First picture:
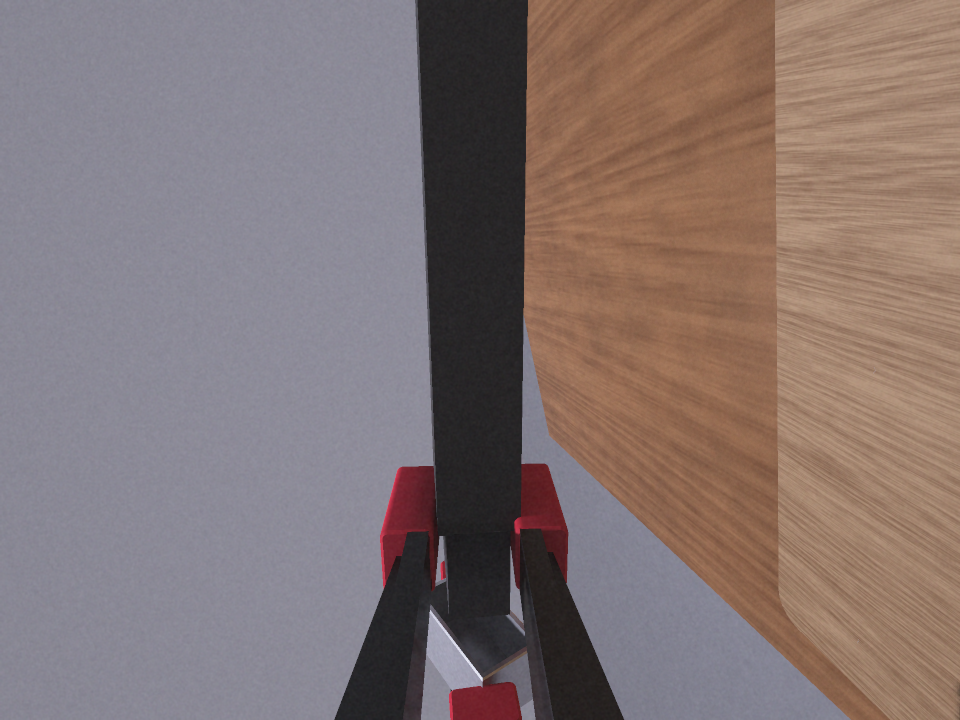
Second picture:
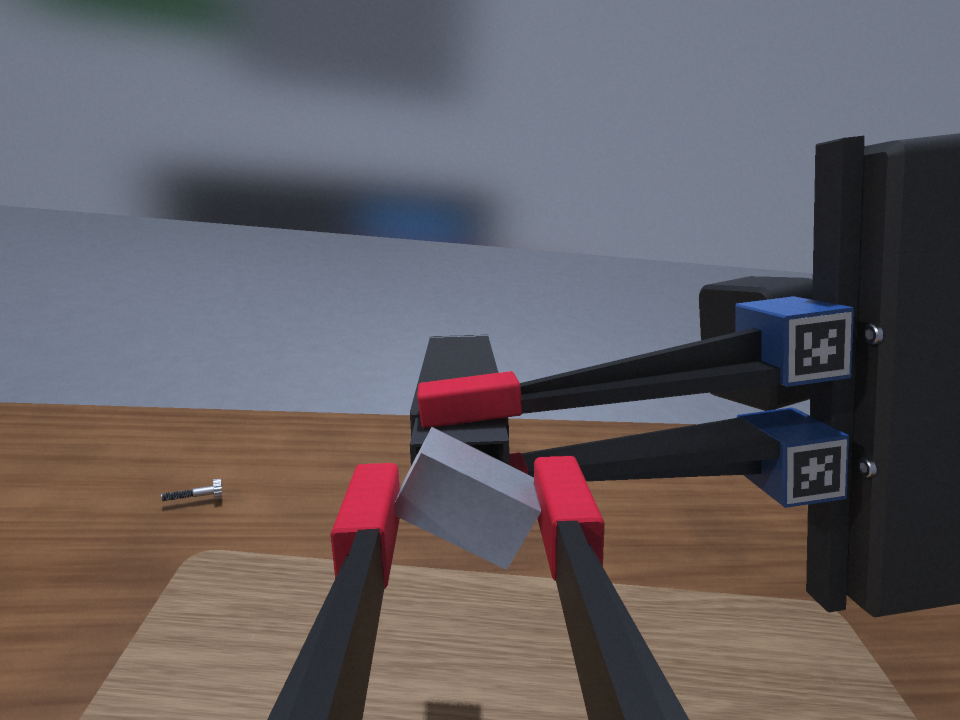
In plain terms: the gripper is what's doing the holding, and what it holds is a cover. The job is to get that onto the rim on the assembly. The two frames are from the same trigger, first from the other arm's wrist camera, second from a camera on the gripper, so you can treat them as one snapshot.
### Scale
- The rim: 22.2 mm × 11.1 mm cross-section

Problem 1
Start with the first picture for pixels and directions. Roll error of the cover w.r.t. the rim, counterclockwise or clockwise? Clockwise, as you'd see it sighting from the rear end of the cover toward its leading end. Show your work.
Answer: Across its leading end, its midline runs from (445, 632) to (502, 600)
Matched to the rim, that would run from (440, 619) to (509, 613)
So it's rolled about 28° clockwise
Answer: Clockwise
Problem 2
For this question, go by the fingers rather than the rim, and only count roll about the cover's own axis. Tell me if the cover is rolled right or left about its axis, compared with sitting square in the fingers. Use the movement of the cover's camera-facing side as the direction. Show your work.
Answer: Across its leading end, its midline runs from (445, 632) to (502, 600)
Square in the fingers, that would run from (440, 619) to (509, 613)
So it's rolled about 28° right
Answer: Right
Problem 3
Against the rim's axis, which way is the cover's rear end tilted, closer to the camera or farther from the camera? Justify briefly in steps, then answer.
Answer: Leading end at (475, 616)
10 mm back along its center line: (475, 652)
If it were straight, that would be at (475, 655)
The difference has a component of 3.5 px farther from the camera
At about 3.85 px/mm, that's 3.5 / 3.85 = 0.9 mm
Its rear end leans asin(0.9 / 10) = 5° that way, so its leading end points closer to the camera
Answer: Farther
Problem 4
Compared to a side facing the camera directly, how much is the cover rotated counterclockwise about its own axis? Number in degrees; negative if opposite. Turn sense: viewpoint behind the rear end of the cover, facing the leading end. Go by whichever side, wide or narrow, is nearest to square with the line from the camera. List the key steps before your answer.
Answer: Across its leading end, its midline runs from (445, 632) to (502, 600)
Square to the camera, that would run from (440, 616) to (509, 615)
So it's rolled about 34° clockwise
Answer: -34
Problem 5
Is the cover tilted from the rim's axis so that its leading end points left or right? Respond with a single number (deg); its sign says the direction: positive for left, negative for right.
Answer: 0
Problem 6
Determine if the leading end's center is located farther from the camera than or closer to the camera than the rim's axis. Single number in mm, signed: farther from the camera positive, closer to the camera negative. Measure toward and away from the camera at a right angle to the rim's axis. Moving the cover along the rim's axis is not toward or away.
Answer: -2.1
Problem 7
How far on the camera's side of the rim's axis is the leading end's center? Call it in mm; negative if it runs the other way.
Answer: 2.1
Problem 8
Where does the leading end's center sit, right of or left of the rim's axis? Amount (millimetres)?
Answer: 0.1 mm right
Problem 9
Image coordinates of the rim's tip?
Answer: (473, 576)
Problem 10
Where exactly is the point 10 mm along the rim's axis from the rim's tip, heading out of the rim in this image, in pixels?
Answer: (474, 617)
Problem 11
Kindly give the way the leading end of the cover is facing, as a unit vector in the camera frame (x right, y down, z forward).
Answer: [0.00, -0.92, -0.39]
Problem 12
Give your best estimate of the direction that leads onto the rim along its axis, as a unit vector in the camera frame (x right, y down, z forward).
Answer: [-0.01, -0.95, -0.31]
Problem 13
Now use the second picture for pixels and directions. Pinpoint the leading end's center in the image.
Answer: (470, 479)
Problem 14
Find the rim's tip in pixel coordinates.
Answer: (460, 465)
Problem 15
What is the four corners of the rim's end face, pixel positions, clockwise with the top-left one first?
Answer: (409, 444), (509, 440), (509, 486), (412, 490)
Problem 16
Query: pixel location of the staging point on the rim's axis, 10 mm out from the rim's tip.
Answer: (460, 485)
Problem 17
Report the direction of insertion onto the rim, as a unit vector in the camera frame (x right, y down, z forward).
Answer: [-0.04, -0.22, 0.97]
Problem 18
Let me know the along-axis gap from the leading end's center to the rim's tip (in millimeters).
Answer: 7.8
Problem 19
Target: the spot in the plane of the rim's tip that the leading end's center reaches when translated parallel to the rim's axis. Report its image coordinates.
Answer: (469, 465)
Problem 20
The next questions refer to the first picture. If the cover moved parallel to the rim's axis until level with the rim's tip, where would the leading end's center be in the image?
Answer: (474, 583)
